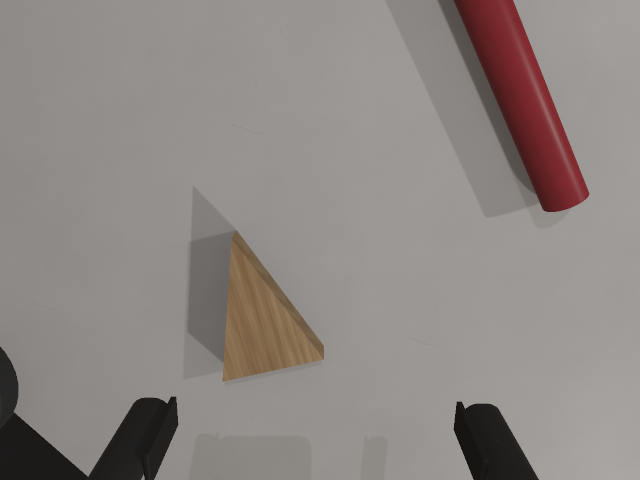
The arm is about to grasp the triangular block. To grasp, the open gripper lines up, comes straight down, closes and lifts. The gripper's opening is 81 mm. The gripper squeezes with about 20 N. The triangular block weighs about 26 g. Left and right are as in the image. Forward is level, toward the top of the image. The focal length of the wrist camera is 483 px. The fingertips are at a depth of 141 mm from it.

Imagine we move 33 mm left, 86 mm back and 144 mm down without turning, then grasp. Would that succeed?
No.

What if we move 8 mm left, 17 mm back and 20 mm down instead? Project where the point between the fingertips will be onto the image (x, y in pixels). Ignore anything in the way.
(295, 418)

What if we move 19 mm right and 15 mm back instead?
(378, 455)
